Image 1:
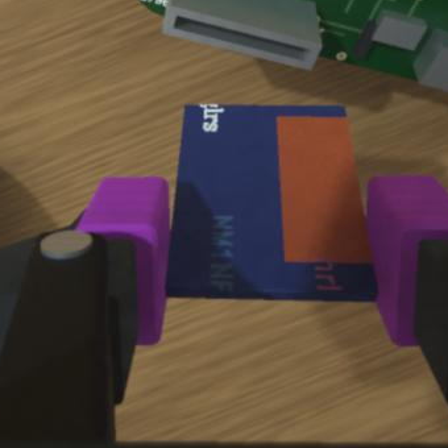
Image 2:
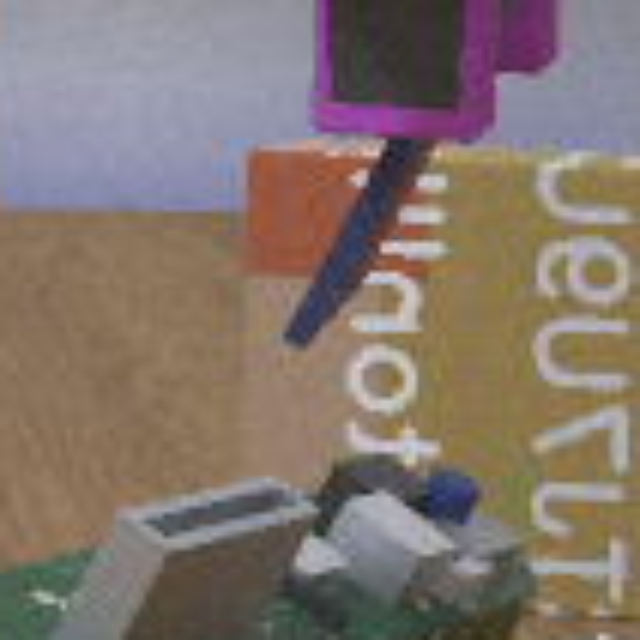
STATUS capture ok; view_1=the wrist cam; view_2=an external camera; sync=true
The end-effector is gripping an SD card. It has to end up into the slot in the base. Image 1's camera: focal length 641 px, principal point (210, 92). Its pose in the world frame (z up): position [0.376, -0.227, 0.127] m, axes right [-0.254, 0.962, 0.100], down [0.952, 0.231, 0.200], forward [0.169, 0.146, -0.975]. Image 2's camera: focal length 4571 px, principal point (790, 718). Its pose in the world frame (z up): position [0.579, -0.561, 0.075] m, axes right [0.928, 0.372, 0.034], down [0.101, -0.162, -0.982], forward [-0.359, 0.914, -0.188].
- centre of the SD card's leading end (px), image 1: (264, 109)
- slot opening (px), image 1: (242, 39)
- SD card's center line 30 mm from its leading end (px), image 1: (269, 280)
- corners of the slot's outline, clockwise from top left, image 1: (176, 15), (310, 49), (305, 61), (172, 28)
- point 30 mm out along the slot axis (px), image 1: (242, 162)
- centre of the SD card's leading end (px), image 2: (323, 310)
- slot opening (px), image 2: (223, 511)
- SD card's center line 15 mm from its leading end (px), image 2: (400, 165)
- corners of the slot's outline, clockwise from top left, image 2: (141, 520), (277, 486), (300, 503), (165, 537)
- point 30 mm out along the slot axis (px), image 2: (378, 226)
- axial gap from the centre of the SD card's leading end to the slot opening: 20 mm
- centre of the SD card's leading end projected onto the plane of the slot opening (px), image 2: (222, 495)
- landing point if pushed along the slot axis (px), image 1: (261, 34)
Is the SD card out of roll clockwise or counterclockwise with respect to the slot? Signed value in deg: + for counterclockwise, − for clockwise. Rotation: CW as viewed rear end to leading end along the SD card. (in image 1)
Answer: 17
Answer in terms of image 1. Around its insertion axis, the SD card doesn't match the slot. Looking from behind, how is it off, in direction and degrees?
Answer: Counter-clockwise by 17°
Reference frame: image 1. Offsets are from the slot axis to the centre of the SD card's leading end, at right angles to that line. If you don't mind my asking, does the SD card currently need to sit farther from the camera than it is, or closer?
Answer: farther
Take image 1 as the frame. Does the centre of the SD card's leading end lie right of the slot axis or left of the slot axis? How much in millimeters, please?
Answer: right, 3 mm
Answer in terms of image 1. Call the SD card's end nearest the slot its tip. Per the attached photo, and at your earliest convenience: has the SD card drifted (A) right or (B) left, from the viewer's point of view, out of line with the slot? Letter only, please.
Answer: A
